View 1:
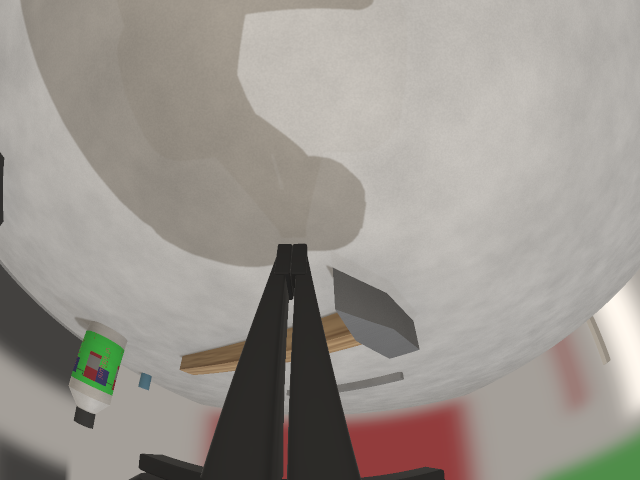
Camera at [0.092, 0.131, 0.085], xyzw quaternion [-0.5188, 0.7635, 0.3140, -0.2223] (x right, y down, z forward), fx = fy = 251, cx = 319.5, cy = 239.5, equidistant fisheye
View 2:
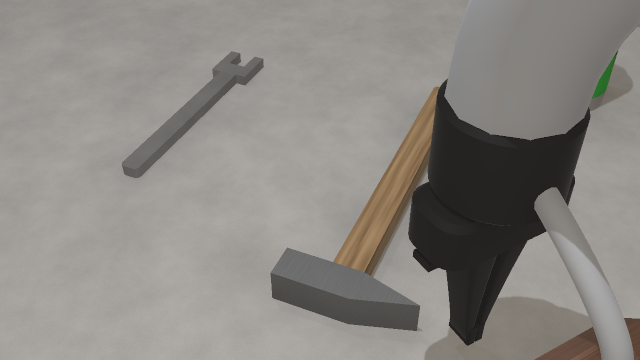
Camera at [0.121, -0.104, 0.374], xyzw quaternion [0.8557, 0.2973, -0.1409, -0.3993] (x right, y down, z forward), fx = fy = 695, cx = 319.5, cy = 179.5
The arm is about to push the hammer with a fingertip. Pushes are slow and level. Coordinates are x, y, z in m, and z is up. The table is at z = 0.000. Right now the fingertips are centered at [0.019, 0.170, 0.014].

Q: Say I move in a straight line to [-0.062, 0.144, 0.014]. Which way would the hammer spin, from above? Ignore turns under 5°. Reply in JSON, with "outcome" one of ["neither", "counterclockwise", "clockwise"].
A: {"outcome": "clockwise"}

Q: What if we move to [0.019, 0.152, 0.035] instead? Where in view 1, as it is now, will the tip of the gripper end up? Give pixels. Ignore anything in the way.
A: [336, 289]
